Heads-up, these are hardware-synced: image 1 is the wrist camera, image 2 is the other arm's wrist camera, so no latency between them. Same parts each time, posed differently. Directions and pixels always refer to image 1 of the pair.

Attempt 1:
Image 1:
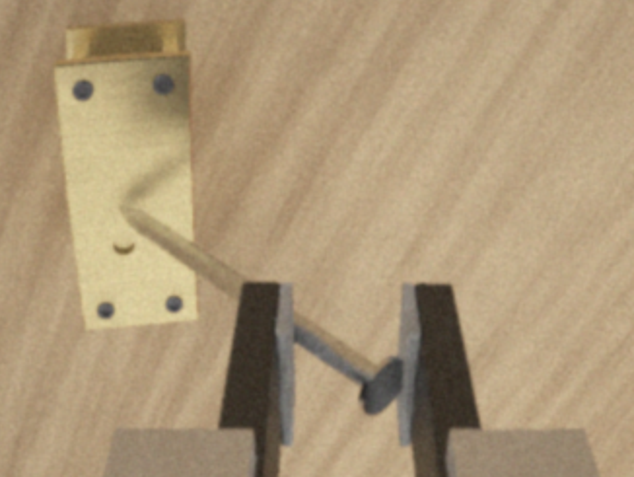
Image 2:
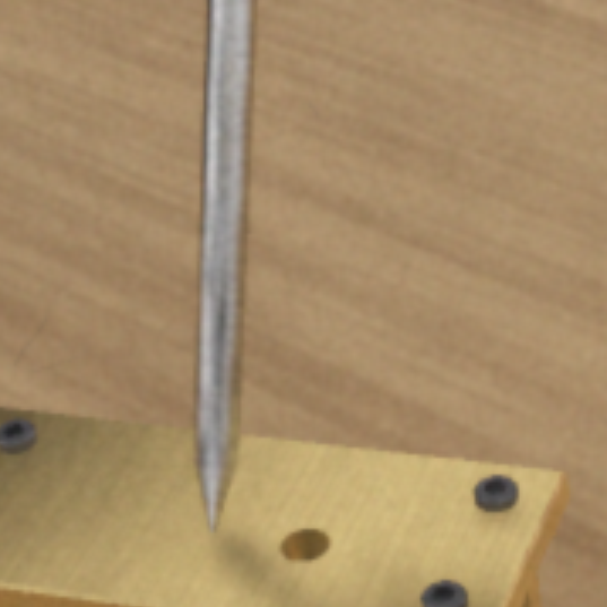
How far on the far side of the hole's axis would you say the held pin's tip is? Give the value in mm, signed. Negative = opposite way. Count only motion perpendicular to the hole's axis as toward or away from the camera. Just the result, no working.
-9.6

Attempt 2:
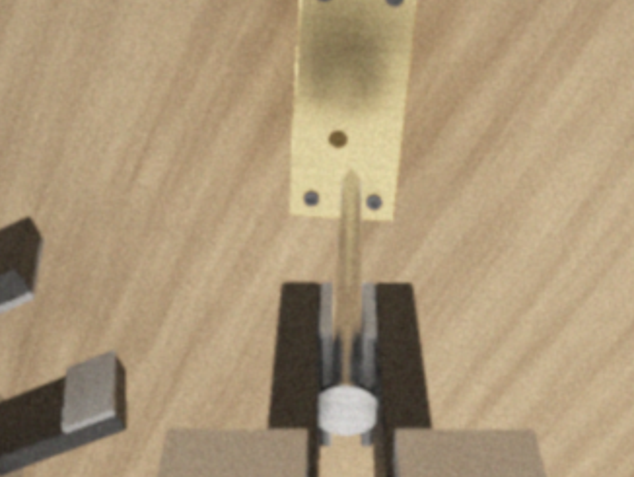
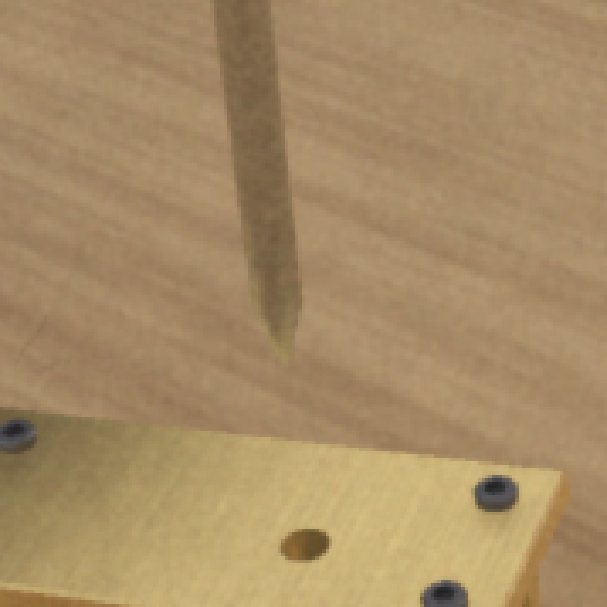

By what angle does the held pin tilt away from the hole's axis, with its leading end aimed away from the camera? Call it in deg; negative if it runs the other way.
-5

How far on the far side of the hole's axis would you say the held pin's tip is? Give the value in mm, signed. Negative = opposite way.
0.4

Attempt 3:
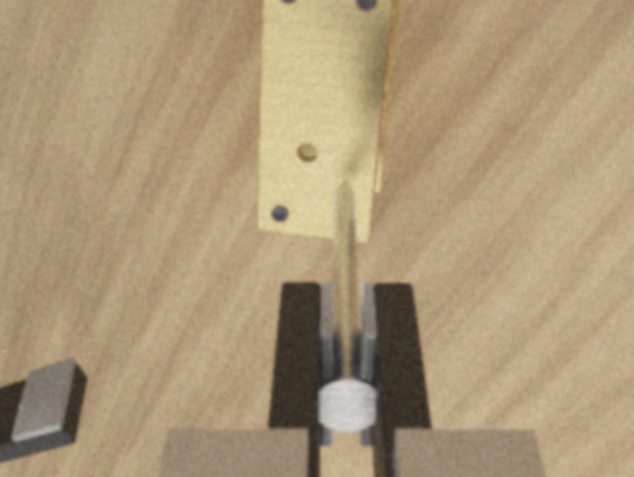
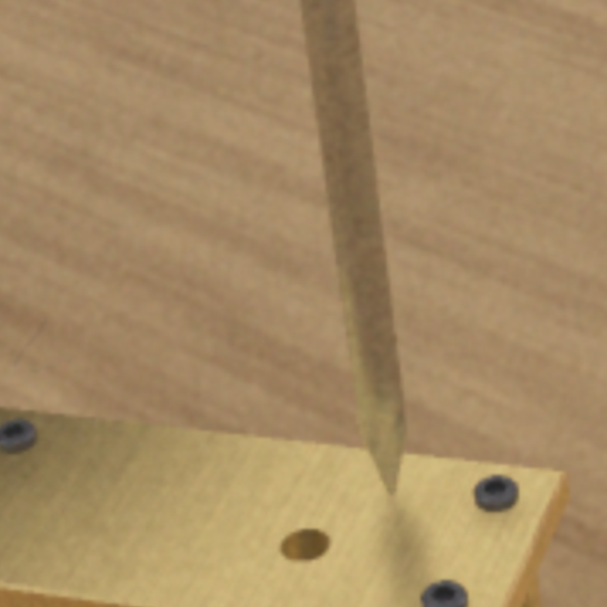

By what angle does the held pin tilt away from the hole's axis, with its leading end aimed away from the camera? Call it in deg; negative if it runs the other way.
3

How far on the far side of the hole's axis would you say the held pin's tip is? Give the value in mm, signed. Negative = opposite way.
3.6
